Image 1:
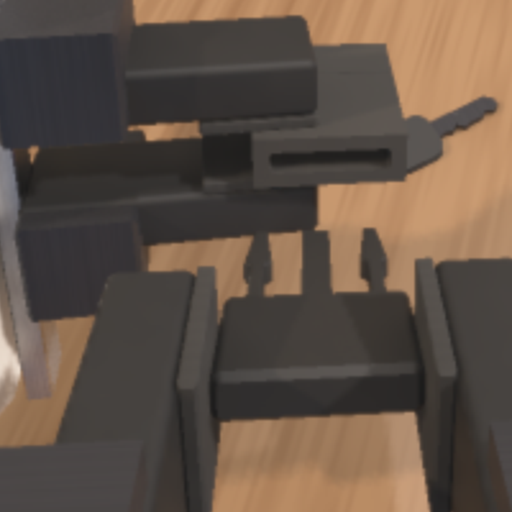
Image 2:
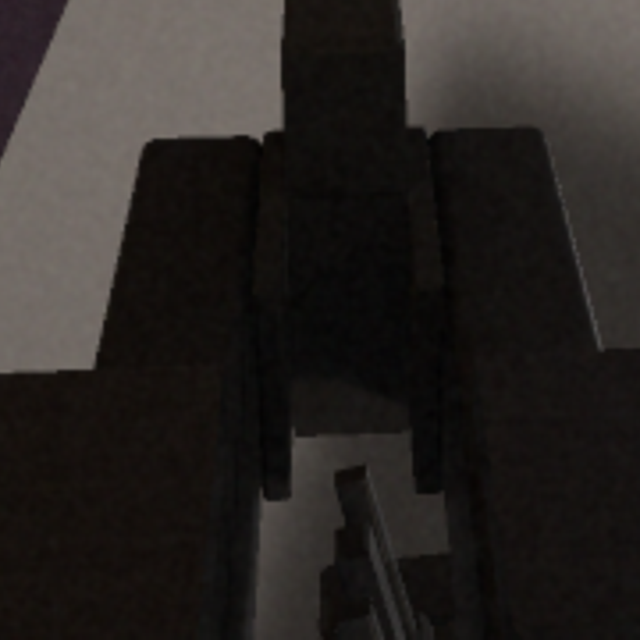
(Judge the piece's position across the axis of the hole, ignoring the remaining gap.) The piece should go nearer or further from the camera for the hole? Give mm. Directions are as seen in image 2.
Further, 3.9 mm.
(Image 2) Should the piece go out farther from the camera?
Yes
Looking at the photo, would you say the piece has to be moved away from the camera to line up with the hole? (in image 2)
Yes
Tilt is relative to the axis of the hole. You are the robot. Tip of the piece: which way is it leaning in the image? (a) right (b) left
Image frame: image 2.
b
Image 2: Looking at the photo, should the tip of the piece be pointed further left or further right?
It should be pointed further right.
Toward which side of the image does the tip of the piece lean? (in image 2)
Left
